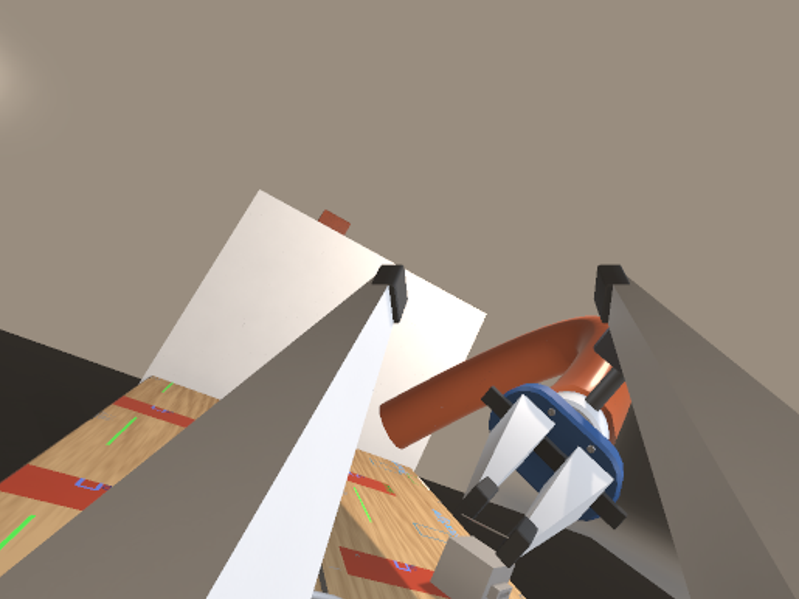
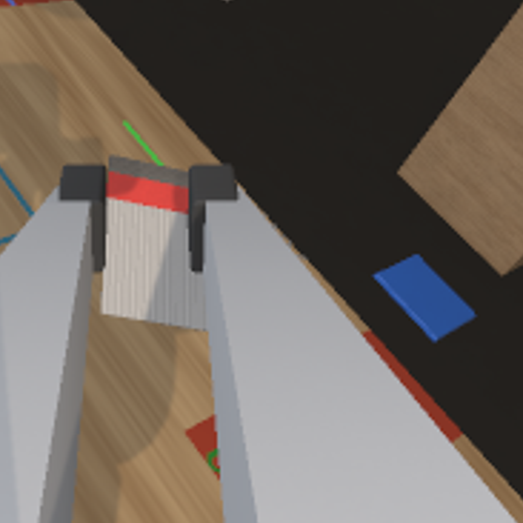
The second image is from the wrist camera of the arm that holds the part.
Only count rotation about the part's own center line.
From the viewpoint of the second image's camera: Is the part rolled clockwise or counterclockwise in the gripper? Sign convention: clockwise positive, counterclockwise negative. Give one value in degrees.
19
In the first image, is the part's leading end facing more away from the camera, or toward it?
toward
